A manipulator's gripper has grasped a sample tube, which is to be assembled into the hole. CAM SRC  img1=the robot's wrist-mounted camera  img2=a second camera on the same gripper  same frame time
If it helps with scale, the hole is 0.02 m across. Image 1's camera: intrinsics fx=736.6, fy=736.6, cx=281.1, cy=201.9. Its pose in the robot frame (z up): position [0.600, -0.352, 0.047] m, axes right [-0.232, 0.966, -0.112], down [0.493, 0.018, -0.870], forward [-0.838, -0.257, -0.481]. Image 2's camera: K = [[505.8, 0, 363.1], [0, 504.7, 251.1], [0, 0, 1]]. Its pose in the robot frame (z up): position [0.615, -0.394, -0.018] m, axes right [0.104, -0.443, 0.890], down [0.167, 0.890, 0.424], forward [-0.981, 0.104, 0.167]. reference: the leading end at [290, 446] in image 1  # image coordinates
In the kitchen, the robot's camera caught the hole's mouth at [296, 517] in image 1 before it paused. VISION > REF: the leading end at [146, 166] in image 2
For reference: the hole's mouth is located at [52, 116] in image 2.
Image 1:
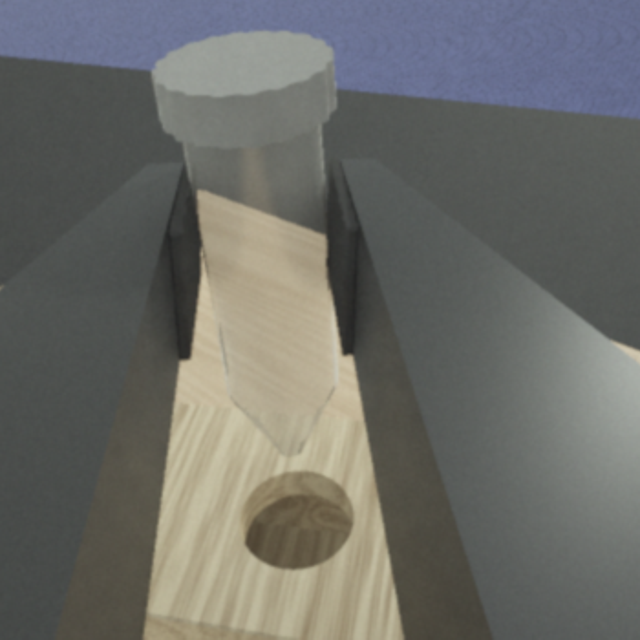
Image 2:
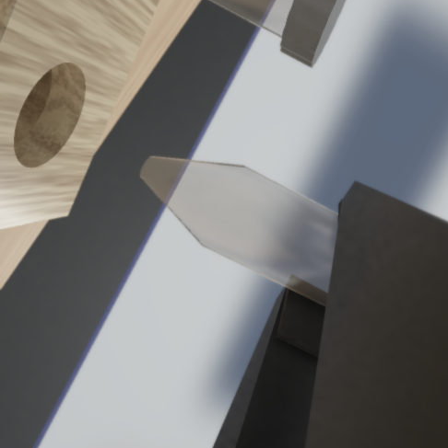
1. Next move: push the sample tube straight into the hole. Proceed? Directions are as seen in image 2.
Yes. It's lined up and straight, so push it straight in.
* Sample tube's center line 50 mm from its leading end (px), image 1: [257, 176]
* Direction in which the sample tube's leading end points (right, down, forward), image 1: [0.09, 0.85, 0.51]
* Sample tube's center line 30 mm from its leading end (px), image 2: [295, 241]
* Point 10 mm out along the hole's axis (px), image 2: [108, 142]
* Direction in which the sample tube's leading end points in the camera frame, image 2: [-0.88, -0.45, -0.14]
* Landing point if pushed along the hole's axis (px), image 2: [49, 121]
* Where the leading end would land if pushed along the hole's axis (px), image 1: [301, 518]
